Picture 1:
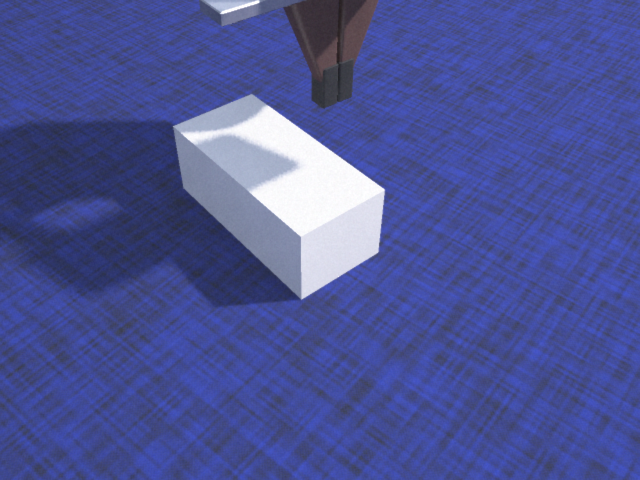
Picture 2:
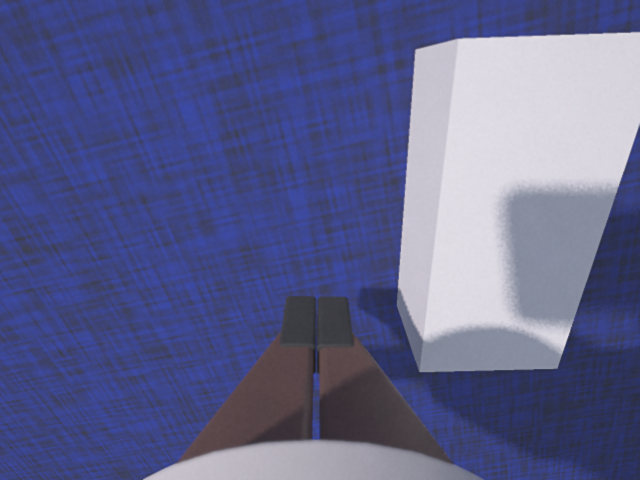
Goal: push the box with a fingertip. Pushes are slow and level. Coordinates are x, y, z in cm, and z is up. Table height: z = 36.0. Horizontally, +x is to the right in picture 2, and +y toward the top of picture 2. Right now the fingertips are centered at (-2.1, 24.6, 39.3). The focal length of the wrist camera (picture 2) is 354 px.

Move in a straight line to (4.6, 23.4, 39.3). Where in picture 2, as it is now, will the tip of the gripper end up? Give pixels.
(519, 339)

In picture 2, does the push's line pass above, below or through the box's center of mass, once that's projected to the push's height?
Below it

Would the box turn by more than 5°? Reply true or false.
true
